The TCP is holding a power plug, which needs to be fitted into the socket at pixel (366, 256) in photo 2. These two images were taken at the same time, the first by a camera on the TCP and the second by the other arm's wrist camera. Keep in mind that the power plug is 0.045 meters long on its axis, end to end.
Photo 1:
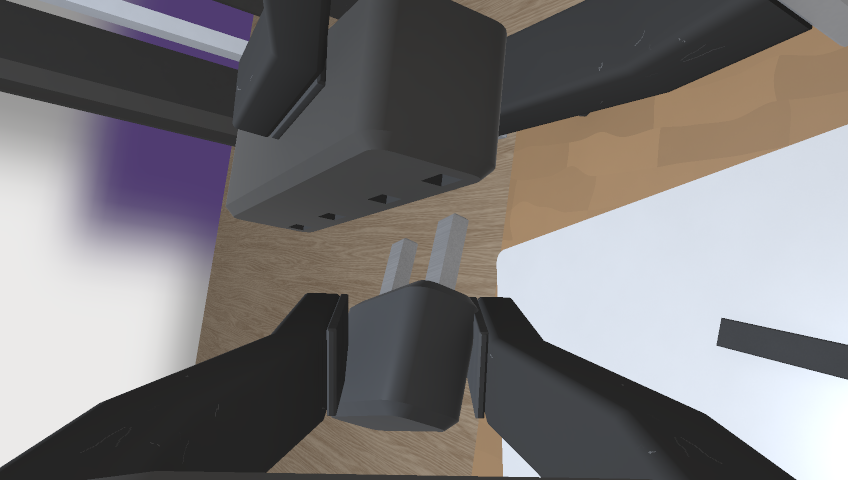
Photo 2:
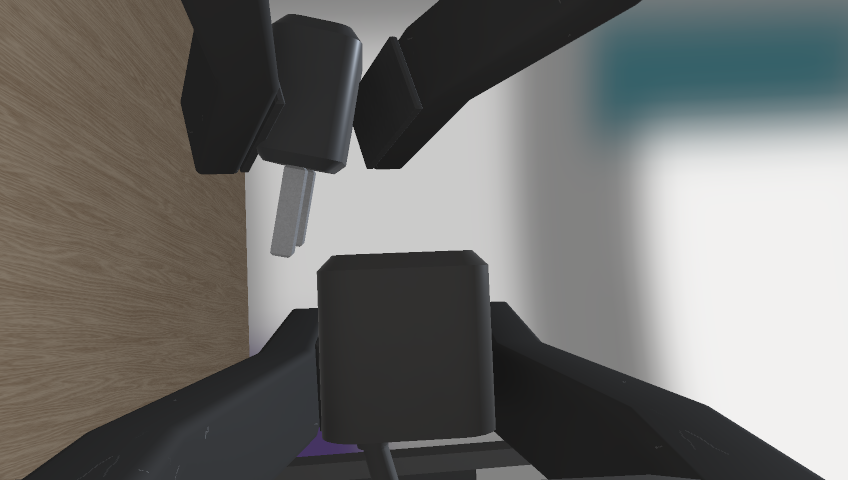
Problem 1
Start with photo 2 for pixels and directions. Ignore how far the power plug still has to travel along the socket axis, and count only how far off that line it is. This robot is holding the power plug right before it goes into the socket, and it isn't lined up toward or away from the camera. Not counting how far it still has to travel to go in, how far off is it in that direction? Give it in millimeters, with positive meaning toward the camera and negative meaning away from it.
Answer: -21.1 mm

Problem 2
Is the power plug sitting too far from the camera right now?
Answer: Yes

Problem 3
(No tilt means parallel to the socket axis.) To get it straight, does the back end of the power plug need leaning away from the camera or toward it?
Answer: Away from the camera

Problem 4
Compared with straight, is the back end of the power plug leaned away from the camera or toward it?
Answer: Toward the camera

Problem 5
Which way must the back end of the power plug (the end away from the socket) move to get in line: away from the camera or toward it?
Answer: Away from the camera

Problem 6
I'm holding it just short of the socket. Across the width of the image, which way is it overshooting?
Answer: To the left.

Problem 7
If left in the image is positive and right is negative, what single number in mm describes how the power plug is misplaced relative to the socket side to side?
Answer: +15.0 mm

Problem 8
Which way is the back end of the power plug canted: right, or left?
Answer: It's canted right.

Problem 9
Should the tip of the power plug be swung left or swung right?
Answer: It should be swung right.

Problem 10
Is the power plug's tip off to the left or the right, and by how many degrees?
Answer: The left, 11°
